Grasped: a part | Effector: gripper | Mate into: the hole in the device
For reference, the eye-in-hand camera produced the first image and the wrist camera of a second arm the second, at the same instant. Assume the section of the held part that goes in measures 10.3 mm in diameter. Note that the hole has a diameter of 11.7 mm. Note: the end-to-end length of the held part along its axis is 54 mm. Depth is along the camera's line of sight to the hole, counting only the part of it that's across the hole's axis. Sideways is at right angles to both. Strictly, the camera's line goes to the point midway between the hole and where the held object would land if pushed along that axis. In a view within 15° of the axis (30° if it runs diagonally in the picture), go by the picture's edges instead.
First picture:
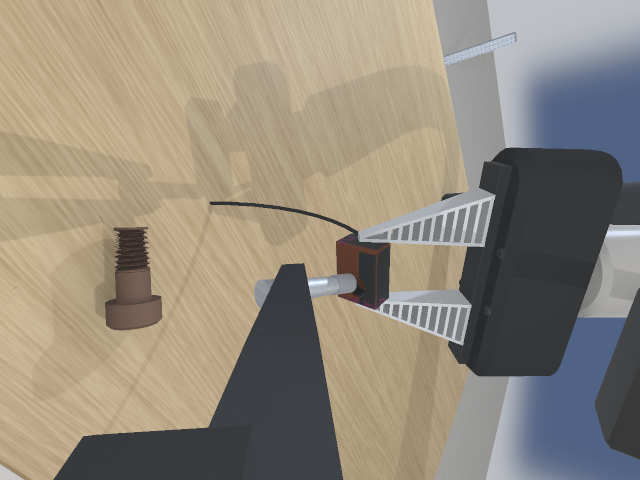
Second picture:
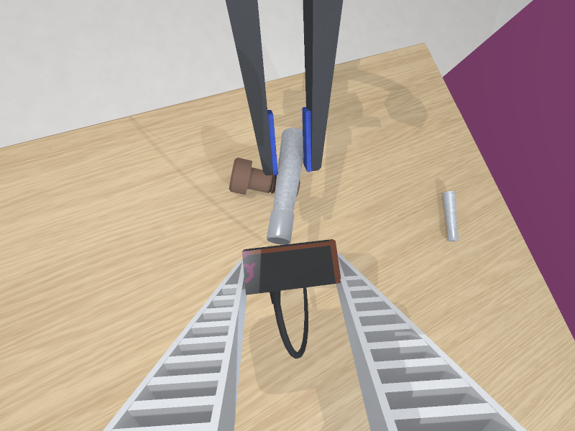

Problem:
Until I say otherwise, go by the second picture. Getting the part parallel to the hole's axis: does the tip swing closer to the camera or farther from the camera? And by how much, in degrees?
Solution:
Farther, 13 deg

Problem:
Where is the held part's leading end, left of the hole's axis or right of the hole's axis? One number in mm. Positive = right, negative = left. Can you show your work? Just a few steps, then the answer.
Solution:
Tip at [278, 241], hole at [270, 247]
Gap along the axis ≈ 2.4 mm
Pushed straight in, it lands at [279, 246]
Its miss has a component of 8.7 px right
Scale that way ≈ 2.44 px/mm
Offset = 8.7 / 2.44 = 3.6 mm
Answer: 3.6

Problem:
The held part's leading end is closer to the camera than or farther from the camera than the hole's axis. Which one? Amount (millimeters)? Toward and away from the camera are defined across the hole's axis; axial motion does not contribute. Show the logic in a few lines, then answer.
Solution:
The second picture: tip at [278, 241], hole at [270, 247]
The first picture: tip at [350, 282], hole at [355, 287]
Let g be the gap along the axis, d the offset away from the second picture's camera, and s the offset to the right in the second picture
s ≈ 3.6 mm
In the second picture it looks 2.3 mm out along the axis: 1.0 g - 0.04 d = 2.3
In the first picture it looks -3.8 mm across the axis (down is positive): -0.71 d - 0.7 s = -3.8
Solving: g = 2.4 mm, d = 1.8 mm
Answer: Farther, 1.8 mm

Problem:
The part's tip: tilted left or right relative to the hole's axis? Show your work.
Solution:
Tip at [278, 241]
50 mm back along its center line: [293, 143]
If it were straight, that would be at [266, 129]
The difference has a component of 27.0 px right
At about 2.13 px/mm, that's 27.0 / 2.13 = 12.7 mm
Its tail end leans asin(12.7 / 50) = 15° that way, so its tip points left
Answer: Left
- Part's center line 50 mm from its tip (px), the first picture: [269, 293]
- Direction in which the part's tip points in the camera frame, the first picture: [0.77, -0.01, 0.64]
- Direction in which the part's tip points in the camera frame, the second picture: [-0.13, 0.92, -0.38]
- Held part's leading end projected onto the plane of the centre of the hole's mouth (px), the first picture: [352, 281]

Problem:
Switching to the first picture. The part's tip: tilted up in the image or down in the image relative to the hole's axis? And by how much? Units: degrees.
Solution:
Down, 20 deg

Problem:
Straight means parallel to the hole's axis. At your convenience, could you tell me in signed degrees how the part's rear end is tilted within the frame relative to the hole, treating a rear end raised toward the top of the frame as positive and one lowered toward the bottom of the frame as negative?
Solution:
+20°
